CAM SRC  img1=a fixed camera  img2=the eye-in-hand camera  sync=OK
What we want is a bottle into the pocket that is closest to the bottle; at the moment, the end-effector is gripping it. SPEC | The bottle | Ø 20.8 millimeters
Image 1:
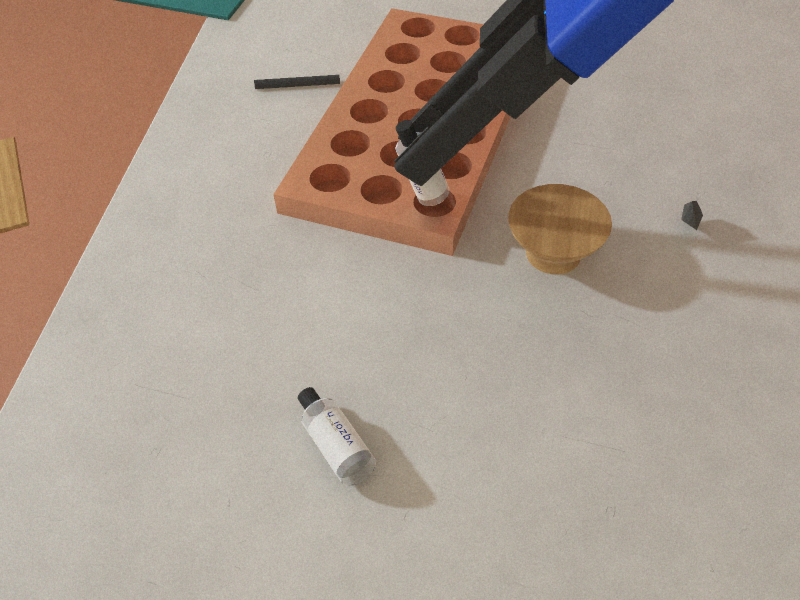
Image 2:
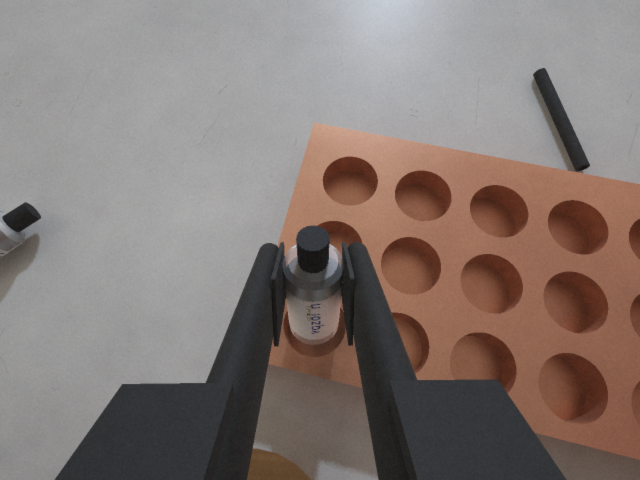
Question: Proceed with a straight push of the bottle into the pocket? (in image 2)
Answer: Not yet. Tilt the bottle's back end 19° toward the bottom of the picture, pivoting on its bottom. Then guide it straight in.
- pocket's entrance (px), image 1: (434, 201)
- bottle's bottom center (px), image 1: (434, 196)
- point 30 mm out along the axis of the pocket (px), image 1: (434, 166)
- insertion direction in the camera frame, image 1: [0.03, 0.62, 0.78]
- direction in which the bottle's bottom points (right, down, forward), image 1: [0.35, 0.63, 0.69]
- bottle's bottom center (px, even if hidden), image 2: (314, 323)
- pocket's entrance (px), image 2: (314, 324)
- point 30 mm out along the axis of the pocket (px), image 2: (311, 313)
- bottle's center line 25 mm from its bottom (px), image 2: (313, 293)
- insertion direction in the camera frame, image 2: [0.03, 0.33, 0.94]
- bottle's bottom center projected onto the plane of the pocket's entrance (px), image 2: (314, 325)
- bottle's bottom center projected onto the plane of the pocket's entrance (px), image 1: (434, 201)
